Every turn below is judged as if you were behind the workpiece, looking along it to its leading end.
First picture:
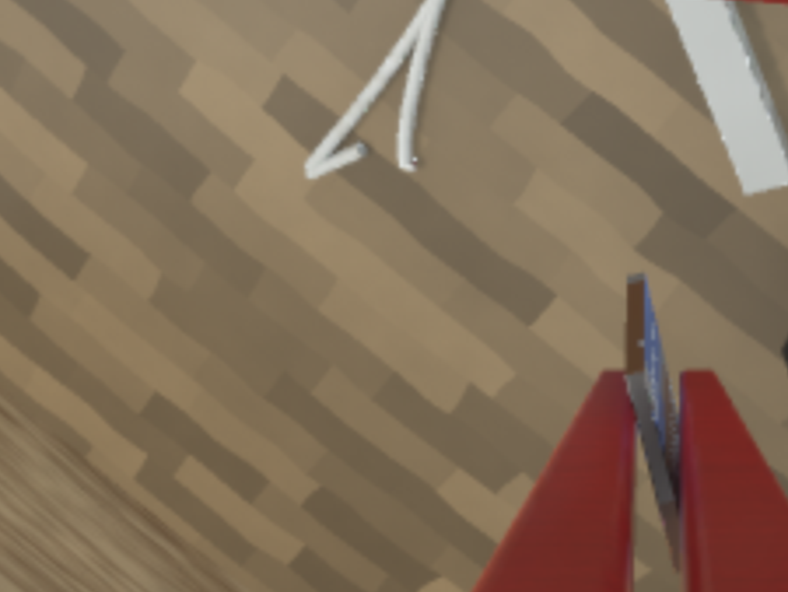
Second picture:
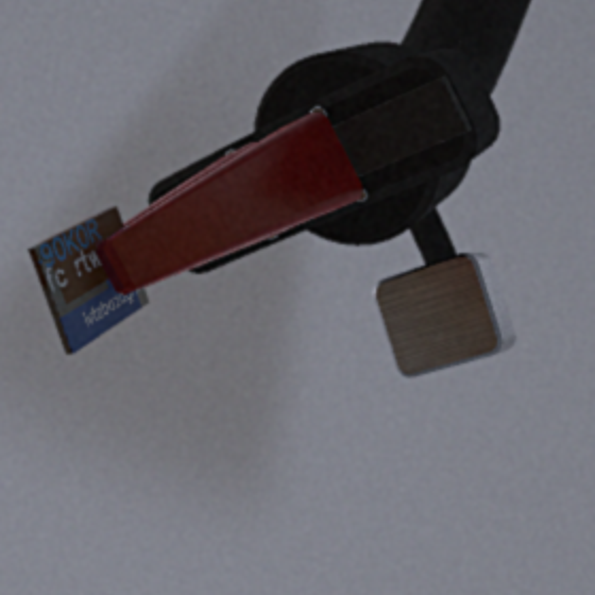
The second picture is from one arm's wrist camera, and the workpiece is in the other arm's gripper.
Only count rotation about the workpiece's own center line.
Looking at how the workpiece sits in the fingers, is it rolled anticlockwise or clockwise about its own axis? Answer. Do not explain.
anticlockwise
